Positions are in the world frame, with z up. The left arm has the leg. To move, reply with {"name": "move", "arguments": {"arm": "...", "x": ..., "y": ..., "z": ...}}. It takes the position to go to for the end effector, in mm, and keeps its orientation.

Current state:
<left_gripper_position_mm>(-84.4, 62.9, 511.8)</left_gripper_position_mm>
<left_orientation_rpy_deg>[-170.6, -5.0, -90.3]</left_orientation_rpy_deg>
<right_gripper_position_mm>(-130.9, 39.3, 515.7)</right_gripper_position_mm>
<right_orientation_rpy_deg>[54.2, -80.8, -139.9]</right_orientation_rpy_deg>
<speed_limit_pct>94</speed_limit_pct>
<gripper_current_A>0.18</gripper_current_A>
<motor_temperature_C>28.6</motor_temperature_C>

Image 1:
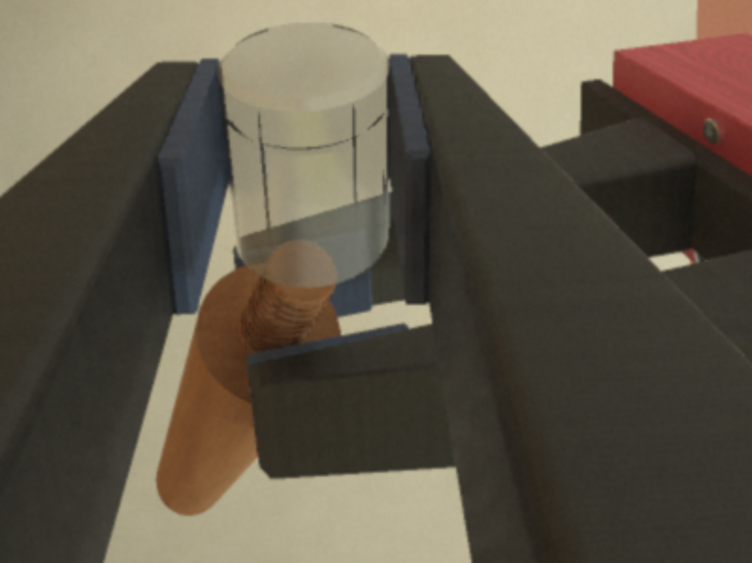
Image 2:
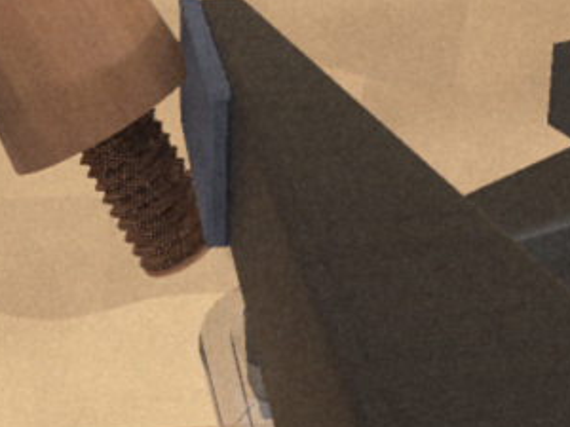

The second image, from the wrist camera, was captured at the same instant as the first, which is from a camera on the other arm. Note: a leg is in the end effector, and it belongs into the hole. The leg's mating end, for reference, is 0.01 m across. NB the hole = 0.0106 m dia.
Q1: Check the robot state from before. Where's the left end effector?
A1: (-84.4, 62.9, 511.8)

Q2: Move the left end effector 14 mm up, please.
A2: {"name": "move", "arguments": {"arm": "left", "x": -84.4, "y": 62.9, "z": 525.8}}
